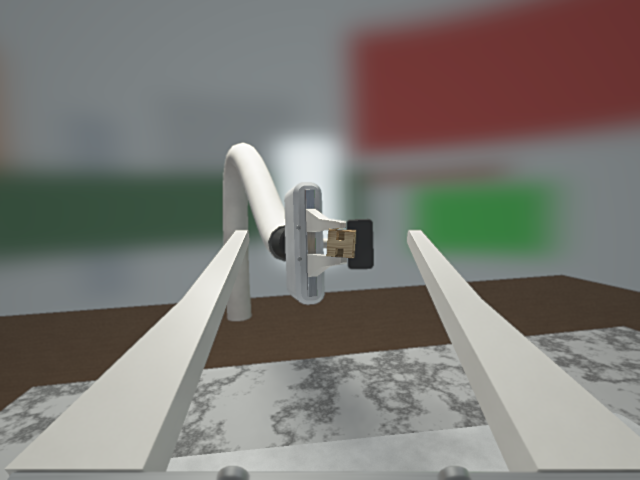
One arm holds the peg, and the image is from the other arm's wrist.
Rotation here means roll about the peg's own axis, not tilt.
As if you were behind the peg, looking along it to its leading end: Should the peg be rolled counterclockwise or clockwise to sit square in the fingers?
Clockwise
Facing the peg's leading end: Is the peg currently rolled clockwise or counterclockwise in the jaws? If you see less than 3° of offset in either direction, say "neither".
Clockwise
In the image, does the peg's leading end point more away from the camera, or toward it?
Toward
